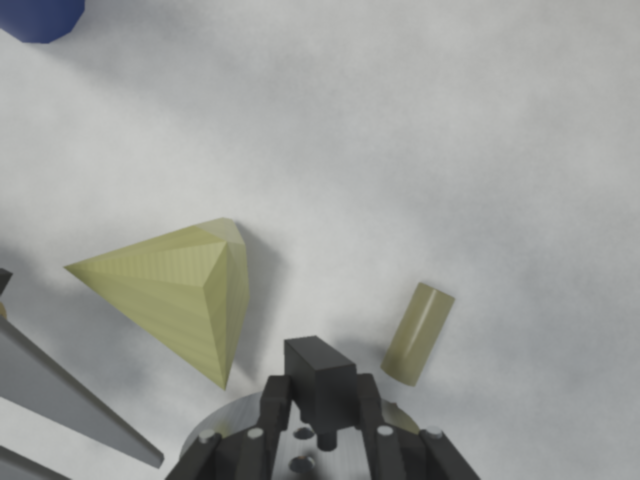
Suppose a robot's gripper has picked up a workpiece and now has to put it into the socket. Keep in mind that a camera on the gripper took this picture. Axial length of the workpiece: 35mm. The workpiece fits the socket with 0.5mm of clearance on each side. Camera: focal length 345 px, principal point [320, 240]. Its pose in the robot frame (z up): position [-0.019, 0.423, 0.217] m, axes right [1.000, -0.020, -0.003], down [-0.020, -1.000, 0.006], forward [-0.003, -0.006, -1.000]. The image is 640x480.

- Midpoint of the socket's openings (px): [302, 447]
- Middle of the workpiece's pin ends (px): [317, 432]
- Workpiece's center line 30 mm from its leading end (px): [316, 362]
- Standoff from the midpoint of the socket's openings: 0.8 cm
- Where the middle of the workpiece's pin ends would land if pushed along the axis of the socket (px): [317, 450]
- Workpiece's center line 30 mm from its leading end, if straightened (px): [316, 362]
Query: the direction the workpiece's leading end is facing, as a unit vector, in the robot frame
[0.00, -1.00, 0.00]
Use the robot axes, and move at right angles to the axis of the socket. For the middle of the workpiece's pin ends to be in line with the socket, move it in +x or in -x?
-x
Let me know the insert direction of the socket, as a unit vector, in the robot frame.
[0.00, -1.00, 0.00]
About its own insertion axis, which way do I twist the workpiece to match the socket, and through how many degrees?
Clockwise, through 21 degrees.
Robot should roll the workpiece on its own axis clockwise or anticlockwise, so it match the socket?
clockwise
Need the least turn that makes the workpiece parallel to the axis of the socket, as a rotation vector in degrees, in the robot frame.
[0, 0, 0]
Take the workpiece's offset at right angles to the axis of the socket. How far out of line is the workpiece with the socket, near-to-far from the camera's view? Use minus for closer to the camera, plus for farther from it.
-2 mm
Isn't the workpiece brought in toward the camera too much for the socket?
Yes
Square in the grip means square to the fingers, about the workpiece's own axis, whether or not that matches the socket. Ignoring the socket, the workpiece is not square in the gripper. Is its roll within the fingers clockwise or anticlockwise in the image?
Anticlockwise
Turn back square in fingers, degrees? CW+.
+21°
